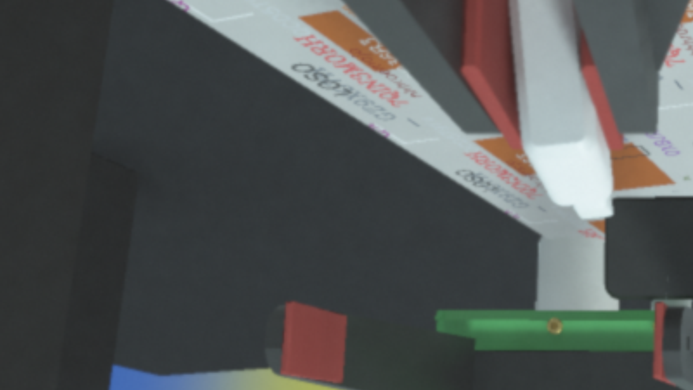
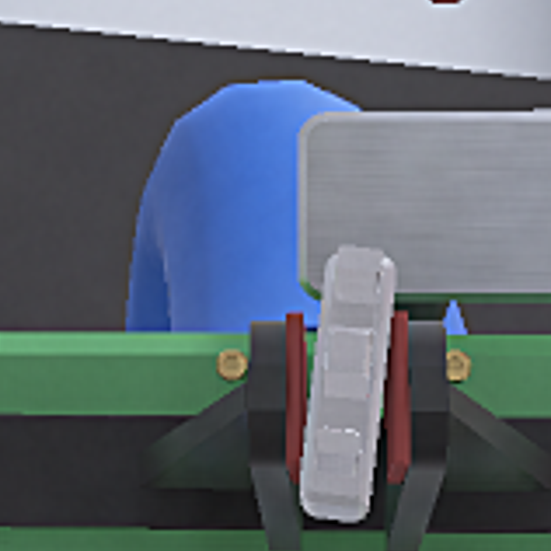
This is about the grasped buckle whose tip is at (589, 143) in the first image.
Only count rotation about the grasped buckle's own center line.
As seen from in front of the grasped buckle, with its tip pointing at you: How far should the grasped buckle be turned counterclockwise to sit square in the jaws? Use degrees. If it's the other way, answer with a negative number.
6.9
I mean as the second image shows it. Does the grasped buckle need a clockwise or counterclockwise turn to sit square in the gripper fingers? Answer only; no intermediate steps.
Counterclockwise
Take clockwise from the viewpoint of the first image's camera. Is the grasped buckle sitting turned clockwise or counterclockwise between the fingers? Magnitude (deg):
6.9° counterclockwise
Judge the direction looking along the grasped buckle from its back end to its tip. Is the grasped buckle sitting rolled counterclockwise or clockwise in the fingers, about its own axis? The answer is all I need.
Counterclockwise
